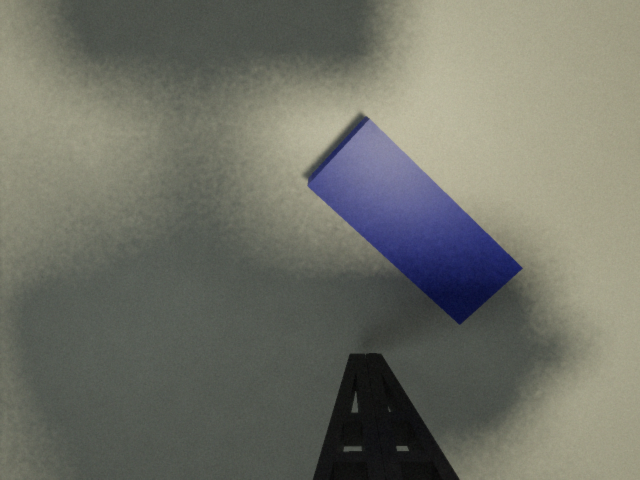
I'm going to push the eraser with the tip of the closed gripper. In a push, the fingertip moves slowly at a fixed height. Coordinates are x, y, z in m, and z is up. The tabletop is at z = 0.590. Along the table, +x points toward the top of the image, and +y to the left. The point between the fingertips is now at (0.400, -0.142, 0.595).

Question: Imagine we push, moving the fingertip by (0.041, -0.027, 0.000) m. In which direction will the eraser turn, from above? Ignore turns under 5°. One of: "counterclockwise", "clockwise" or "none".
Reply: counterclockwise
